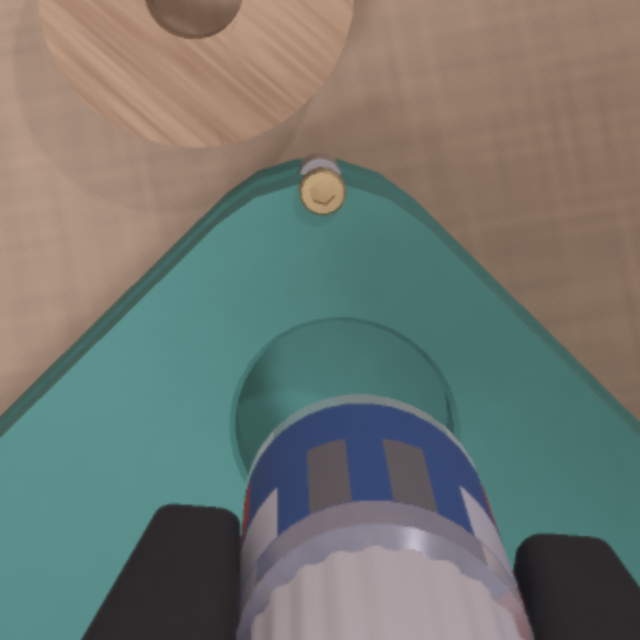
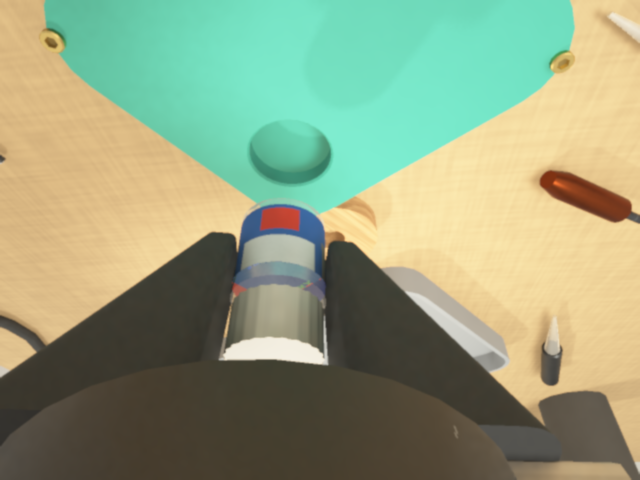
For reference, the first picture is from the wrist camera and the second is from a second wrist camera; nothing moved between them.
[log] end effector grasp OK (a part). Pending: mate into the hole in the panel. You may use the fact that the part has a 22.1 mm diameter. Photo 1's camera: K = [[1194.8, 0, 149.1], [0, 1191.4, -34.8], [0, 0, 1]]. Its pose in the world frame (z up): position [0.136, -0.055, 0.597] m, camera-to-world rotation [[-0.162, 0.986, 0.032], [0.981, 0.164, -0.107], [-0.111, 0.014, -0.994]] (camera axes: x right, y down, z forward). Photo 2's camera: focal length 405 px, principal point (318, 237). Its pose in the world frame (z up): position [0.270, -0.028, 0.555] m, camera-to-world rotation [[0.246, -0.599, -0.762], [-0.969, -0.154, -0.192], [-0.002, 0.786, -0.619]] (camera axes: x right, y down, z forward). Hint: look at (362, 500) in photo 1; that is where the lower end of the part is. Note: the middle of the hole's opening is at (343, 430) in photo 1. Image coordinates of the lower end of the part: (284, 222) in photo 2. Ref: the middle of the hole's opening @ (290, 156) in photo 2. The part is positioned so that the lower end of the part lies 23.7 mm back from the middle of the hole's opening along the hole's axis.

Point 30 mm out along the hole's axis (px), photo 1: (361, 566)
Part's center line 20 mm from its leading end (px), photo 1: (379, 628)
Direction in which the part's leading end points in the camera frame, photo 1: [0.11, -0.05, 0.99]
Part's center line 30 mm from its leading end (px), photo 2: (277, 321)
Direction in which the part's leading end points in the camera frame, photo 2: [0.00, -0.76, 0.65]
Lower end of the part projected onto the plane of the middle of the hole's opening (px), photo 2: (288, 163)
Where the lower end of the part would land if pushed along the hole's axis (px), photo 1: (348, 404)
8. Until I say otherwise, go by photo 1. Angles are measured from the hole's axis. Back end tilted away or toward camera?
away
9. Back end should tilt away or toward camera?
toward
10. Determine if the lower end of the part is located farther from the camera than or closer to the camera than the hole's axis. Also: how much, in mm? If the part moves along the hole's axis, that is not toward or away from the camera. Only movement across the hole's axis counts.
Closer, 2.9 mm
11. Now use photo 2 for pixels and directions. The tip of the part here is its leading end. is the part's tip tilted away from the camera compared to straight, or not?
yes
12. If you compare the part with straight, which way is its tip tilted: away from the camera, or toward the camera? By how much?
Away from the camera, 2 degrees
